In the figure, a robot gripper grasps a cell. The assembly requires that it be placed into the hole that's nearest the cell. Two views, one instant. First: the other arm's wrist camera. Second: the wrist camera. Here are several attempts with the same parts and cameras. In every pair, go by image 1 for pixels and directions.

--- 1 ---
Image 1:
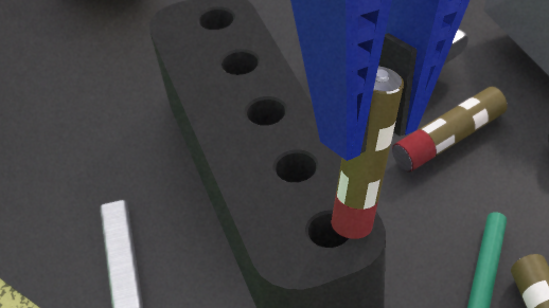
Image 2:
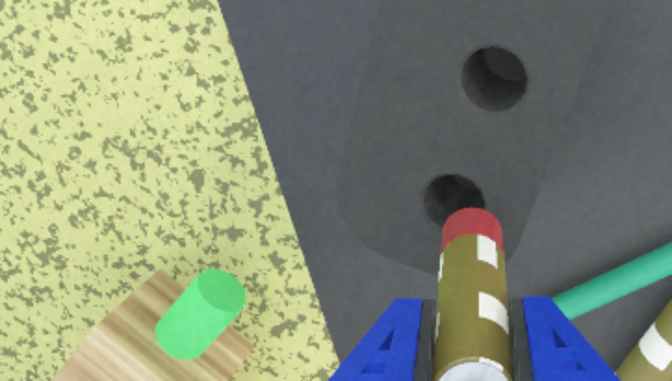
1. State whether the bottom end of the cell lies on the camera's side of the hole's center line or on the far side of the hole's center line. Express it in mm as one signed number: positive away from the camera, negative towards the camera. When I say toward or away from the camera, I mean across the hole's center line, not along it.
-0.9

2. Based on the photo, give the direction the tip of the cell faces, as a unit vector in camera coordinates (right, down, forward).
[-0.18, 0.73, 0.66]

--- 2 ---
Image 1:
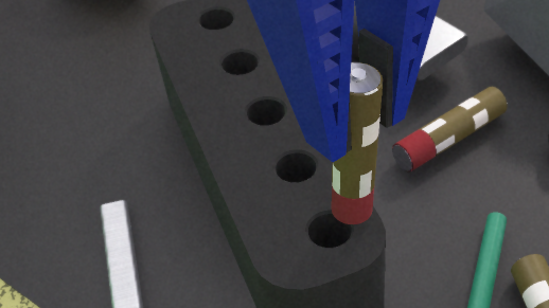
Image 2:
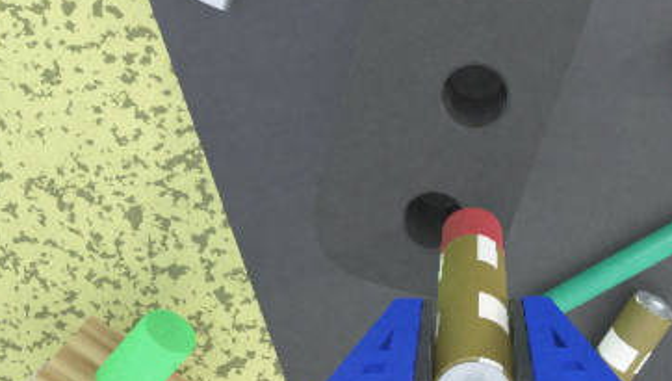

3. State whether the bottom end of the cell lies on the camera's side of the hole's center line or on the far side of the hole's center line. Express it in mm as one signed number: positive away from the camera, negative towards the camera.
3.7

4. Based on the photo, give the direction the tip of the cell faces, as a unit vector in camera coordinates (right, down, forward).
[-0.07, 0.63, 0.77]

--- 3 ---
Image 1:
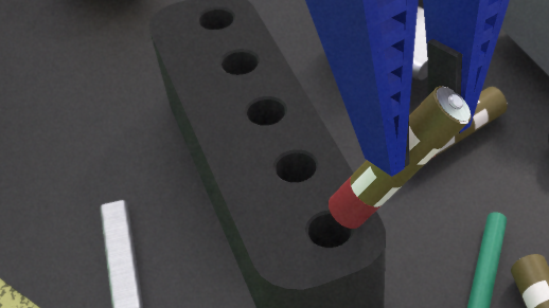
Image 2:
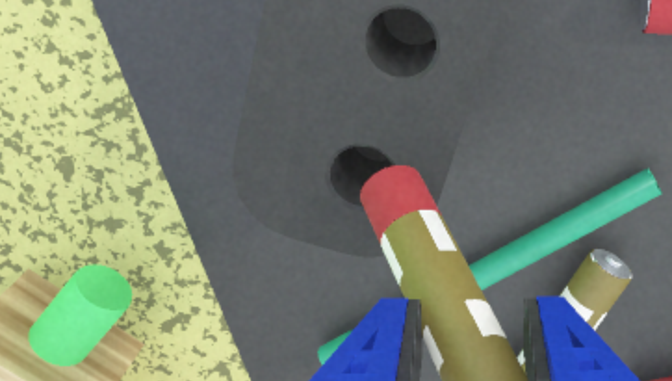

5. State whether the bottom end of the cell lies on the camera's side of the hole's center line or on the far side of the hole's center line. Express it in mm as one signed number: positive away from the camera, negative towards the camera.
3.0

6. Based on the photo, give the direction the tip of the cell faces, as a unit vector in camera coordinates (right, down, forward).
[-0.58, 0.54, 0.61]

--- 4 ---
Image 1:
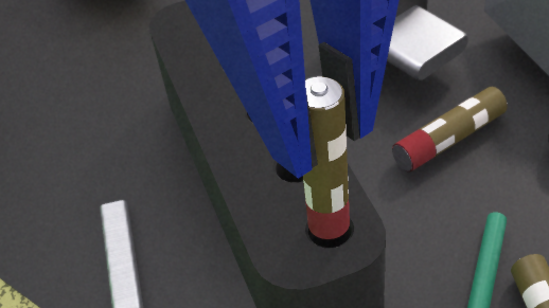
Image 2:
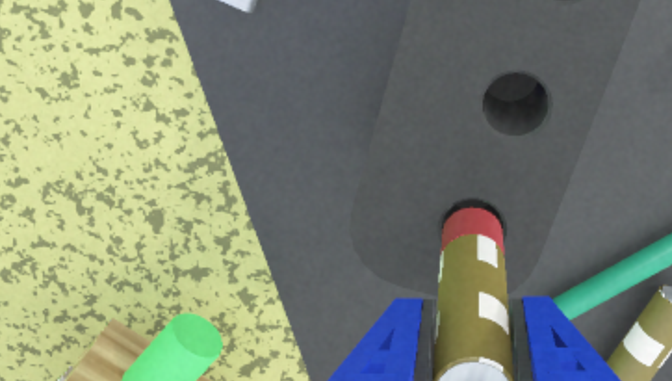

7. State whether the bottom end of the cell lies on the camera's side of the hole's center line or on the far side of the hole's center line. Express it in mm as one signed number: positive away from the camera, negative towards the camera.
0.1

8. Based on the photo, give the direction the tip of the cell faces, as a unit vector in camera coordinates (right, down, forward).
[-0.02, 0.64, 0.77]
